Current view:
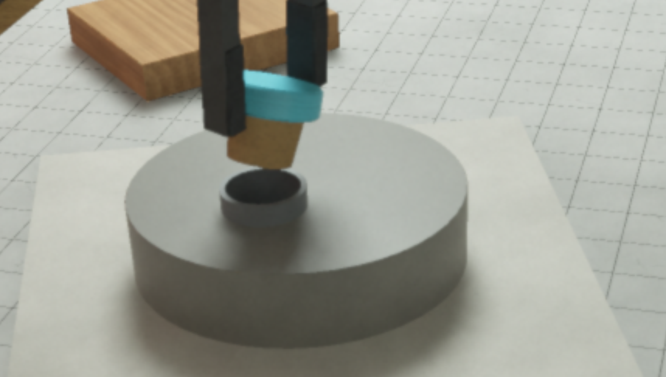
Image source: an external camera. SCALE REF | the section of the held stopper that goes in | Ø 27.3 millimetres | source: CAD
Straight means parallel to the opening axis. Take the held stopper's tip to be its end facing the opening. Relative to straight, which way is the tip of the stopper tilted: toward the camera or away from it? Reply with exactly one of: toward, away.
toward

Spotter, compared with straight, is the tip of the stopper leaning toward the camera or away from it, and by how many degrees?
Toward the camera, 15°

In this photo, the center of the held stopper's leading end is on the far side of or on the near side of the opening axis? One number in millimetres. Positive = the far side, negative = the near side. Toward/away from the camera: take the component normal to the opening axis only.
5

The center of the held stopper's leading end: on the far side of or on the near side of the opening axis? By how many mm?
5 mm to the far side

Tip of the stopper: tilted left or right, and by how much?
Left by 13°

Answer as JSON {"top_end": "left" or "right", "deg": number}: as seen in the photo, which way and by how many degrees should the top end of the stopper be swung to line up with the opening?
{"top_end": "left", "deg": 13}

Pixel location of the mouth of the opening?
(263, 185)

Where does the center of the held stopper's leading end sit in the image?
(259, 160)

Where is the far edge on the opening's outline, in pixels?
(261, 168)

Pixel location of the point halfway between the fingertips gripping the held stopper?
(267, 104)

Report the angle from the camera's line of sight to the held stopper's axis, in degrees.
79

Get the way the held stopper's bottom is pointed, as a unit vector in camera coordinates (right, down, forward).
[-0.17, 0.93, 0.32]

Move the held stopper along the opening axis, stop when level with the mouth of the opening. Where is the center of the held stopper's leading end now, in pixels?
(261, 180)
